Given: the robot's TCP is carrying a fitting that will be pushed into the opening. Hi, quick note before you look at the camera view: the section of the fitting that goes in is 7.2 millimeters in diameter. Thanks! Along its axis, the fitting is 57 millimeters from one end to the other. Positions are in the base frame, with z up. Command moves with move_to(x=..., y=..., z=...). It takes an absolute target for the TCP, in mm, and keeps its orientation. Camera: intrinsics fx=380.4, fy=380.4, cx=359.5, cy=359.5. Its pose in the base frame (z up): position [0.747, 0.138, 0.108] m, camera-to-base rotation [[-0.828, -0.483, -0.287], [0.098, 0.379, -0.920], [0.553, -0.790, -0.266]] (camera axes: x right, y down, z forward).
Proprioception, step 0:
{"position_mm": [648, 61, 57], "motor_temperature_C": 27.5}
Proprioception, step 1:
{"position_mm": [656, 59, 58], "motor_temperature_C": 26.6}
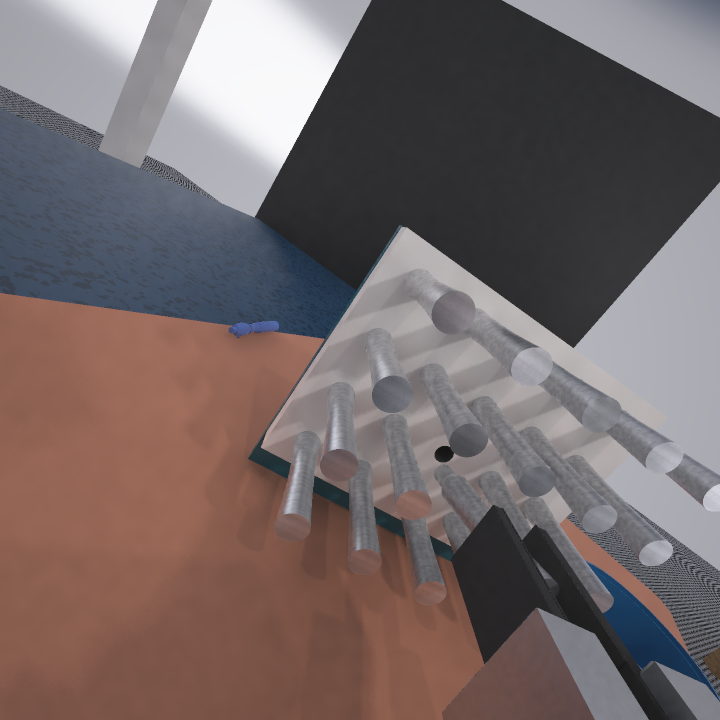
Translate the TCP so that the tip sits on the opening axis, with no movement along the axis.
move_to(x=652, y=59, z=60)
